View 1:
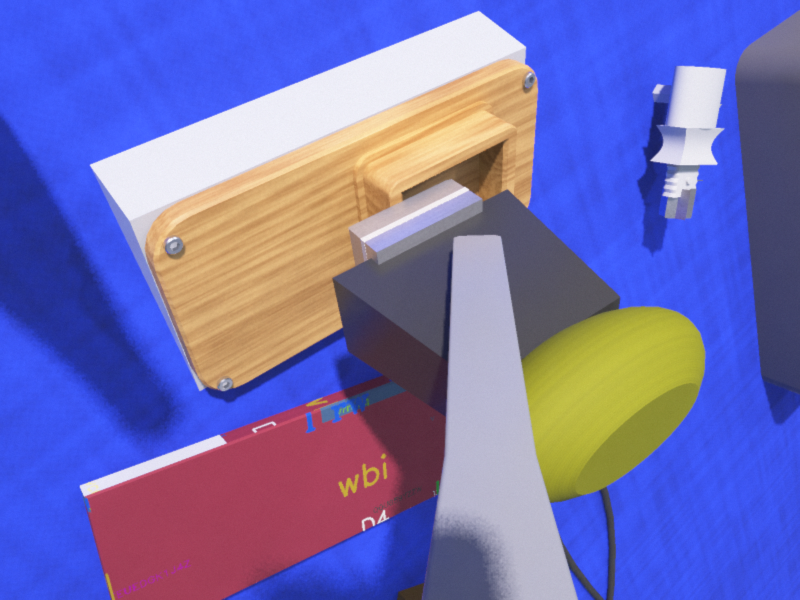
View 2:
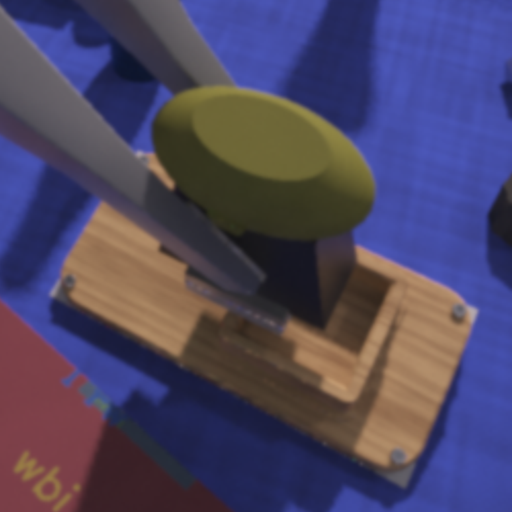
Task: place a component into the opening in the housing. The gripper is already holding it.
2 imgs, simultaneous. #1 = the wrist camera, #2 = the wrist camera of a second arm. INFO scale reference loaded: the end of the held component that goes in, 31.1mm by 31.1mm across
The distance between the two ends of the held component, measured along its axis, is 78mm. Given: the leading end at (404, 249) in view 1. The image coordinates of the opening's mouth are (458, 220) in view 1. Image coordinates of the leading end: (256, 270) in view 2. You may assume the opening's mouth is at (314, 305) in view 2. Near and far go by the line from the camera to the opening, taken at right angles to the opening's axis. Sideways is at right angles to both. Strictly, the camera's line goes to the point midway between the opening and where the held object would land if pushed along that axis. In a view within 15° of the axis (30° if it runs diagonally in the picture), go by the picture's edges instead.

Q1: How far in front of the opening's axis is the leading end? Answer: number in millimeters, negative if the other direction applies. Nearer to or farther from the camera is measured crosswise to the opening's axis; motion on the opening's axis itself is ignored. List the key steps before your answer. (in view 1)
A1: View 1: leading end at (404, 249), opening at (458, 220)
View 2: leading end at (256, 270), opening at (314, 305)
Let g be the gap along the axis, d the offset away from view 1's camera, and s the offset downward in view 1
s ≈ 14.8 mm
In view 1 it looks -7.3 mm out along the axis: 0.79 g + 0.61 d - 0.03 s = -7.3
In view 2 it looks 5.1 mm out along the axis: 0.32 g - 0.84 d - 0.43 s = 5.1
Solving: g = 1.4 mm, d = -13.1 mm
Answer: 13.1
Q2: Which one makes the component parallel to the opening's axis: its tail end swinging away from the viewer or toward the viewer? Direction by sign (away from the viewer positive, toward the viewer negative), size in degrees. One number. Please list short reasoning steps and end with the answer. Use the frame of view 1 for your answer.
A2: Leading end at (404, 249)
50 mm back along its center line: (536, 356)
If it were straight, that would be at (542, 358)
The difference has a component of 5.8 px toward the viewer
At about 2.05 px/mm, that's 5.8 / 2.05 = 2.8 mm
Its tail end leans asin(2.8 / 50) = 3° that way, so its leading end points away from the viewer
Answer: 3
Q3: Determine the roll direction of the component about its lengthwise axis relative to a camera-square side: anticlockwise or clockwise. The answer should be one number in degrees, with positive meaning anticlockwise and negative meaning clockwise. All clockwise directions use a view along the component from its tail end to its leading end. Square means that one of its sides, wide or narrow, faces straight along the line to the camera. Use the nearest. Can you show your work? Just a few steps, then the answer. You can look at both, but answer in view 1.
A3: Across its leading end, its midline runs from (356, 274) to (448, 227)
Square to the camera, that would run from (369, 293) to (439, 205)
So it's rolled about 34° clockwise
Answer: -34
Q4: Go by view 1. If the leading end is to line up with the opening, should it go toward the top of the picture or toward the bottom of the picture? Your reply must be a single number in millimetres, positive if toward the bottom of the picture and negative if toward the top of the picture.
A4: -14.8
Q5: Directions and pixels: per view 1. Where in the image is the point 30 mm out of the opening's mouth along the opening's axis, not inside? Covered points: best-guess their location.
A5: (536, 274)
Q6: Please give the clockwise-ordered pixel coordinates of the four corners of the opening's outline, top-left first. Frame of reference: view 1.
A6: (404, 193), (505, 142), (502, 242), (412, 294)
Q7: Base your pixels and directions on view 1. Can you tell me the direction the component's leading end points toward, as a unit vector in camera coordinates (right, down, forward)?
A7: [-0.57, -0.50, 0.65]
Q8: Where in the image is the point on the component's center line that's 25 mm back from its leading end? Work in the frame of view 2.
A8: (257, 234)
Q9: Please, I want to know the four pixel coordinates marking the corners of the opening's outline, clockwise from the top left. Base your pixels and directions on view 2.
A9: (286, 231), (392, 282), (345, 386), (235, 328)
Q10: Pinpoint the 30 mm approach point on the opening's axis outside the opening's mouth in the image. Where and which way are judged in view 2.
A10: (323, 270)
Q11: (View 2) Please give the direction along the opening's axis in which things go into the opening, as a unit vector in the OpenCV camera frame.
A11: [0.09, 0.50, 0.86]
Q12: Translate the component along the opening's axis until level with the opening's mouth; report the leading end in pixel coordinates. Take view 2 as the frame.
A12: (255, 271)
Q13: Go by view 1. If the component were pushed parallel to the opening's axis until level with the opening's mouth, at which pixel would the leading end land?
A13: (401, 247)
